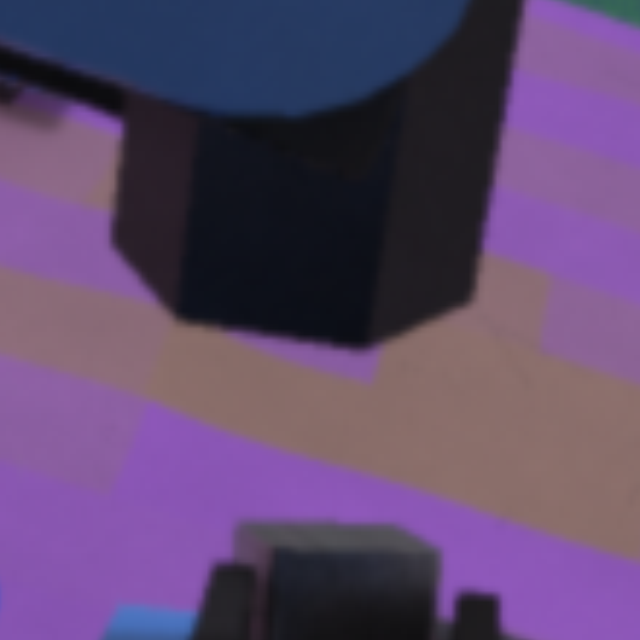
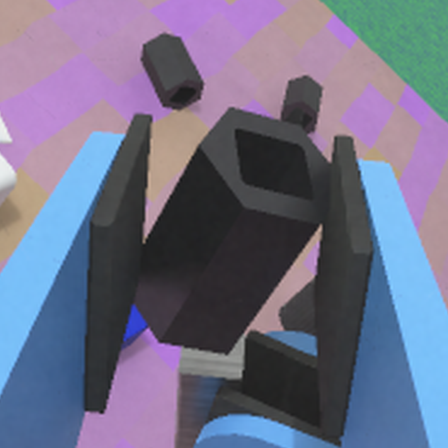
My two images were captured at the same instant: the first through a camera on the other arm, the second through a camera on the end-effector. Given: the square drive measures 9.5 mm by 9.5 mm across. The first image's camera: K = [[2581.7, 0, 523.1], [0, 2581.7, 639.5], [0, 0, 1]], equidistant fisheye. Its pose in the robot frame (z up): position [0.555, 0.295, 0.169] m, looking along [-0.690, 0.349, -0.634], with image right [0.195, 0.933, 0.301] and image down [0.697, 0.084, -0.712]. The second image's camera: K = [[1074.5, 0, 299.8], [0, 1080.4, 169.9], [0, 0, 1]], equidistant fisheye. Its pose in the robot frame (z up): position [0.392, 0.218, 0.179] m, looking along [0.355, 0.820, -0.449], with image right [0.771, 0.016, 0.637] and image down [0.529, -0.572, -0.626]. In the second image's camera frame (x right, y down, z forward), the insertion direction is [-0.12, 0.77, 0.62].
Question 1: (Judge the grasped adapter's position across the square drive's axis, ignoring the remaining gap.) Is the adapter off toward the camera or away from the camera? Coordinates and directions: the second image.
toward the camera
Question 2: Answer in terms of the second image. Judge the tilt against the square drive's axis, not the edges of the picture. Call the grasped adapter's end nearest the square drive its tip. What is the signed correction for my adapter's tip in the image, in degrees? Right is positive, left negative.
20°
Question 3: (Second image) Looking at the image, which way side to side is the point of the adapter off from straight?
Left
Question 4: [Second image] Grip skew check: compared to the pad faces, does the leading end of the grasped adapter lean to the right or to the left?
left
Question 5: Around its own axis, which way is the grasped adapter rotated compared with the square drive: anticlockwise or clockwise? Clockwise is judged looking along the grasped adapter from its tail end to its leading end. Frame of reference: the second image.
anticlockwise
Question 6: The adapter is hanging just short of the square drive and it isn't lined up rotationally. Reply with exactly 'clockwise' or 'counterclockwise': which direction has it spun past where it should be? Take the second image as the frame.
counterclockwise
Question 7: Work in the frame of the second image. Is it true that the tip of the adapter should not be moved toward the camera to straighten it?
No
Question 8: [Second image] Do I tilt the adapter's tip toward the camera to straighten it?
Yes.
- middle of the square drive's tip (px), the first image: [337, 535]
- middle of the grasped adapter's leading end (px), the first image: [290, 277]
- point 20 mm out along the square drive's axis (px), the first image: [365, 165]
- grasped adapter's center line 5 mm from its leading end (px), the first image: [301, 192]
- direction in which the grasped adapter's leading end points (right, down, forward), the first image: [-0.16, 0.85, 0.50]
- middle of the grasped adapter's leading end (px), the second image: [188, 299]
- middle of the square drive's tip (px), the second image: [212, 352]
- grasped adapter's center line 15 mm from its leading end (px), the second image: [231, 230]
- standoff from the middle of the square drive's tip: 14 mm
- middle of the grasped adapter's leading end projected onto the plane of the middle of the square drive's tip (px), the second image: [184, 362]
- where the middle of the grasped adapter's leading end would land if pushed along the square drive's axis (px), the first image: [272, 522]
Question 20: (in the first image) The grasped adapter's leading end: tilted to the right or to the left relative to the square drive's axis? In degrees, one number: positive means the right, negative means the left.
-3
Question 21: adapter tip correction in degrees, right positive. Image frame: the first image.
3
